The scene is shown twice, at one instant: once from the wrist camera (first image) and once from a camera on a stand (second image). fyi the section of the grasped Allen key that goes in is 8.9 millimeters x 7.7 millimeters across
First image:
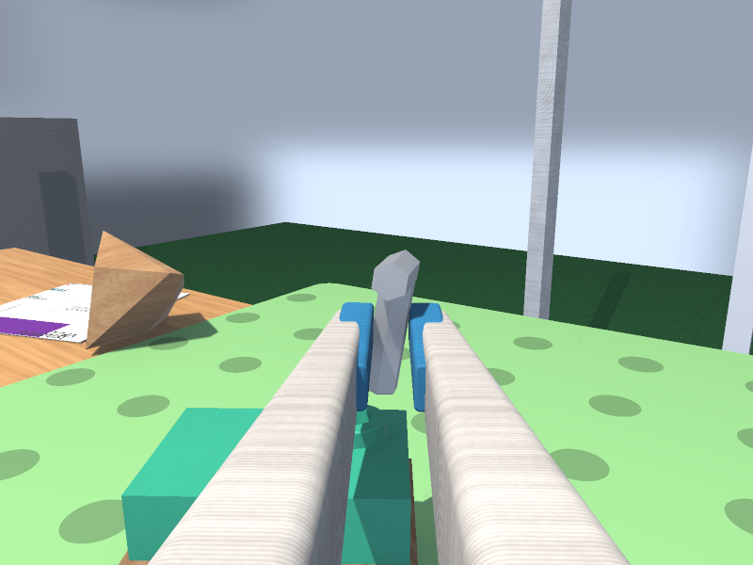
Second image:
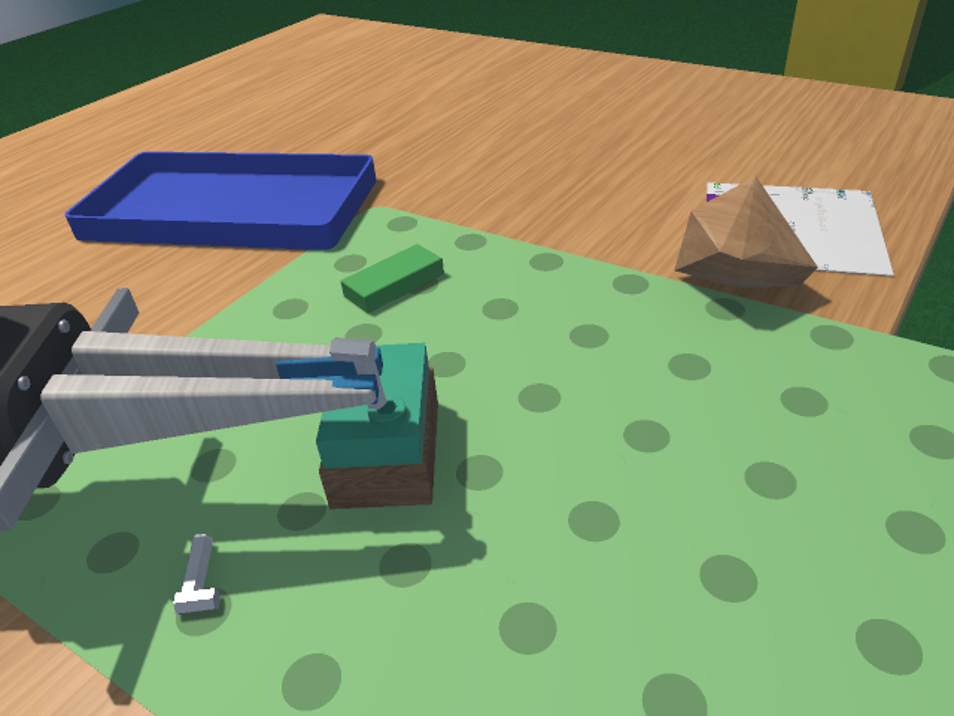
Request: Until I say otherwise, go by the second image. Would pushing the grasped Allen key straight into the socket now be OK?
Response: Not yet. Tilt the grasped Allen key's tail end 3.4° right and 8.0° away from the camera, pivoting on its tip. Twist it 12.1° counterclockwise, as seen from its tail end. Shift the grasped Allen key 3.4 mm right and 5.8 mm away from the camera. Then push it straight in.
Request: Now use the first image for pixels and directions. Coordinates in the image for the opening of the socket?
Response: (355, 416)
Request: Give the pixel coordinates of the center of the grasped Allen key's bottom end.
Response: (380, 388)
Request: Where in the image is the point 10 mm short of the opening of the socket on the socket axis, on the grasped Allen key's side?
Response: (354, 380)
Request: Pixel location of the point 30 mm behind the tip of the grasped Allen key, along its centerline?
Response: (399, 273)
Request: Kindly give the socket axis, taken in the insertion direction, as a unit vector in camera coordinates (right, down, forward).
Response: [0.00, 0.97, 0.25]
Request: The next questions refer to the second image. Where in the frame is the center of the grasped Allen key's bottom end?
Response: (376, 402)
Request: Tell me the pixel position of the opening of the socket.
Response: (386, 407)
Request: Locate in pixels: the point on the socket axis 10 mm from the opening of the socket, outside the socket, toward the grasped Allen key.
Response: (382, 389)
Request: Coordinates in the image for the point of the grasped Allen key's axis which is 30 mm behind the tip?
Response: (361, 351)
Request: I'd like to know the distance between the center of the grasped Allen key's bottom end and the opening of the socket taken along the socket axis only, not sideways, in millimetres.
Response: 8.8 mm
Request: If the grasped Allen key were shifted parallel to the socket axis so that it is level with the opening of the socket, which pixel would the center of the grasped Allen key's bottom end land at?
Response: (380, 418)
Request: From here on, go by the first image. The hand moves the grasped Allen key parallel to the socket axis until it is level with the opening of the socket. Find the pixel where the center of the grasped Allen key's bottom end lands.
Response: (380, 420)
